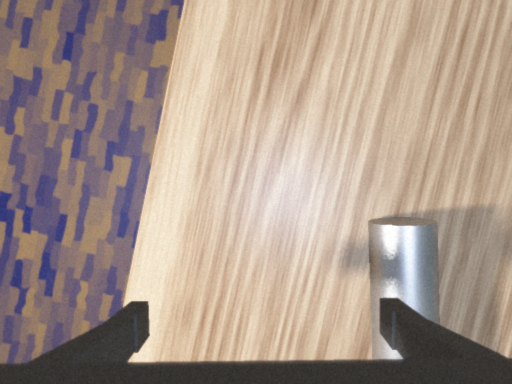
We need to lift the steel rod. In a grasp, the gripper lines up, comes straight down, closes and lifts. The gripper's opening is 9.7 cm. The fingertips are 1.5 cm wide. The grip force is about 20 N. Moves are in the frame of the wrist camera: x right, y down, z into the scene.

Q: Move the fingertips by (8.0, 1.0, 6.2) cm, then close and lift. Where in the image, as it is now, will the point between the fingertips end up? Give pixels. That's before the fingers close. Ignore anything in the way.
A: (394, 296)

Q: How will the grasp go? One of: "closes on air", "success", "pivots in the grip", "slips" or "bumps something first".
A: success

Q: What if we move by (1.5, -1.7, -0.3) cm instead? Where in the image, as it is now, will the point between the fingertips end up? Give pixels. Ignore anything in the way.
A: (301, 278)

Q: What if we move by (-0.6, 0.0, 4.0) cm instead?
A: (250, 290)

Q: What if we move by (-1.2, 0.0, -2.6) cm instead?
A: (230, 343)
